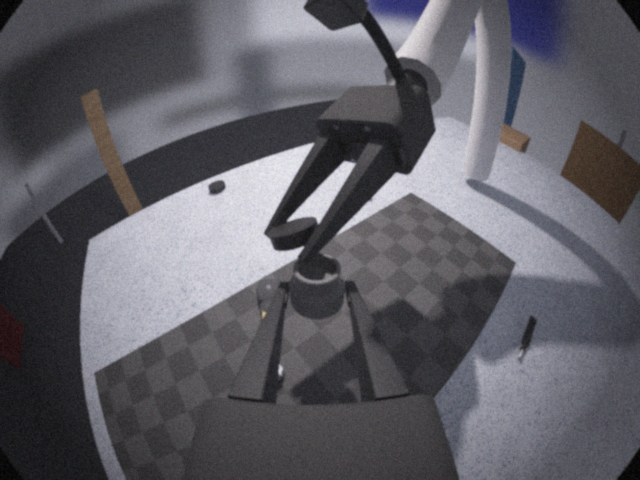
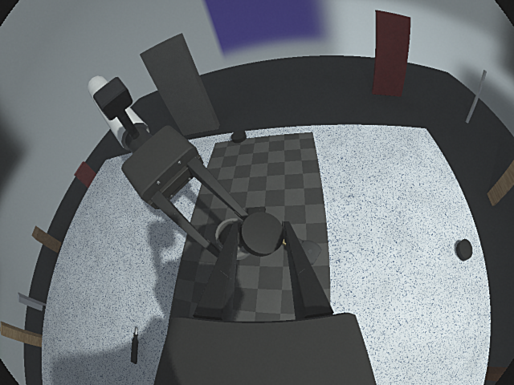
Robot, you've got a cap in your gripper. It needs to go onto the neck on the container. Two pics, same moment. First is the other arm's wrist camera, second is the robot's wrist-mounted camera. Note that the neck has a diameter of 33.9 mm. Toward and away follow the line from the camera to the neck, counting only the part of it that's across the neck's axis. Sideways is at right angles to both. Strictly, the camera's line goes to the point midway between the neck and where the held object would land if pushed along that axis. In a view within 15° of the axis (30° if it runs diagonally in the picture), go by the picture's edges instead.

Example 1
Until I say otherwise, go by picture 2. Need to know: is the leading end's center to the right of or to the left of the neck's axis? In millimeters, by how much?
right, 22.4 mm

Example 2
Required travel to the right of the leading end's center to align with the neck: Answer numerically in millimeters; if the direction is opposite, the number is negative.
-22.4

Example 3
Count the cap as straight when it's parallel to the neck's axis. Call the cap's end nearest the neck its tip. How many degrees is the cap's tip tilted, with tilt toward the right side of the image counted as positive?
-19.3°

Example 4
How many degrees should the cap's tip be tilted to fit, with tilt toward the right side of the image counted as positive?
19.3°

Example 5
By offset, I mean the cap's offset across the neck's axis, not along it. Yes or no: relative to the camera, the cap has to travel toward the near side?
No

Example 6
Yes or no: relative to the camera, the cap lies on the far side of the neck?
No
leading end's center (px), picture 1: (296, 239)
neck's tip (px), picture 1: (316, 266)
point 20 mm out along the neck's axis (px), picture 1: (316, 243)
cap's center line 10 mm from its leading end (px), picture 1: (292, 227)
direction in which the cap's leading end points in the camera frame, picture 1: [0.27, 0.90, 0.34]
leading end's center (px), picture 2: (259, 236)
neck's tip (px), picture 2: (231, 234)
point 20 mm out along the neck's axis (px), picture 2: (226, 227)
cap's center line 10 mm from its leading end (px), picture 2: (263, 232)
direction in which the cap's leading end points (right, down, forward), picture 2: [-0.26, 0.50, 0.82]
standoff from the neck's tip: 6.8 mm
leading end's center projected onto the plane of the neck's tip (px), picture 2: (260, 238)
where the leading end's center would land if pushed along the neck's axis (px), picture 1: (297, 247)
